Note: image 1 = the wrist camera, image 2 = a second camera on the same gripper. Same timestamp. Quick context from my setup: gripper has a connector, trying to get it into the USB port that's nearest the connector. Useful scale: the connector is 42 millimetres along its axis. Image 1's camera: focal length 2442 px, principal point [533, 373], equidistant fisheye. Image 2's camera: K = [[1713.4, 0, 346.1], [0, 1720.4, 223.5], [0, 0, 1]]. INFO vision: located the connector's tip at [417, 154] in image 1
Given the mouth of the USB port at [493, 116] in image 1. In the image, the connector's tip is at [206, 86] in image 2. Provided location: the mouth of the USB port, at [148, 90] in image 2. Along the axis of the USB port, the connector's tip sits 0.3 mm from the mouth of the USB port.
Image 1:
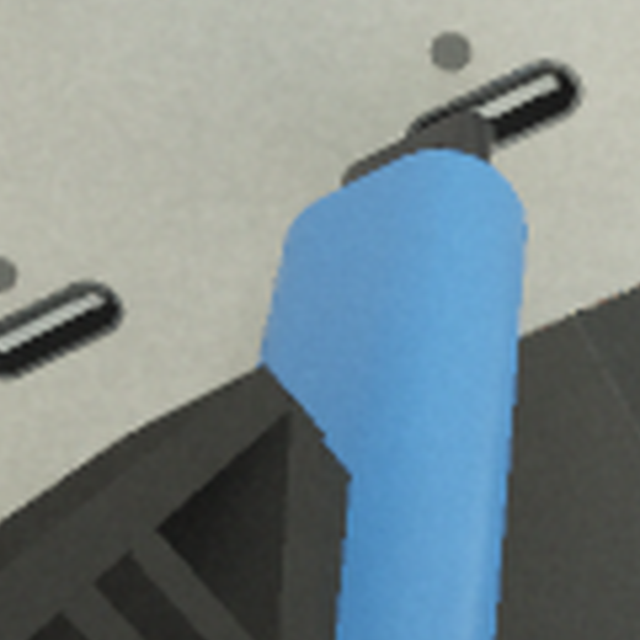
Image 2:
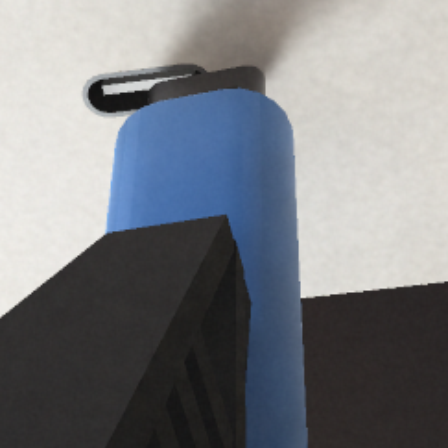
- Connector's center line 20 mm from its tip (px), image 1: [378, 405]
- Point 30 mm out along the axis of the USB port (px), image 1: [483, 506]
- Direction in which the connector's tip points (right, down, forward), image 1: [0.04, -0.60, 0.80]
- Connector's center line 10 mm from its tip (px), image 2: [204, 165]
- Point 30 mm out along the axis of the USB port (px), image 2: [97, 371]
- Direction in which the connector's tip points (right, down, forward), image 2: [-0.05, -0.58, 0.81]
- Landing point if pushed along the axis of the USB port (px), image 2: [207, 84]
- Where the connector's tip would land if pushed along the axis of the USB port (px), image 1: [417, 150]
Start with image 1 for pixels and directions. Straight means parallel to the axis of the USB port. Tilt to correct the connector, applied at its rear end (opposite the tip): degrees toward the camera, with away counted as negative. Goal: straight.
1.5°
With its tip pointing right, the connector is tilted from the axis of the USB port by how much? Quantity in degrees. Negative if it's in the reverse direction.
+2.4
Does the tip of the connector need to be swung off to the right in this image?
No.
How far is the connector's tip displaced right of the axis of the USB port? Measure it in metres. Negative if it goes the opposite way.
-0.0036
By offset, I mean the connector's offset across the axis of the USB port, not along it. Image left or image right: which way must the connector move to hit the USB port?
Image right
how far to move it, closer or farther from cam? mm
closer, 2.1 mm
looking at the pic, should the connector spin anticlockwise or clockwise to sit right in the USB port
clockwise
